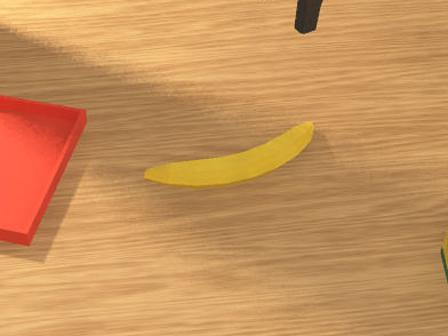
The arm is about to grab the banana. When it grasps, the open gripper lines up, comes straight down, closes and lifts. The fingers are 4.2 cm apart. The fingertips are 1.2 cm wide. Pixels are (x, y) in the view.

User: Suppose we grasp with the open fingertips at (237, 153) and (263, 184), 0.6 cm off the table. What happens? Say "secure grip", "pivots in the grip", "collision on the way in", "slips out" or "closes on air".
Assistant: secure grip
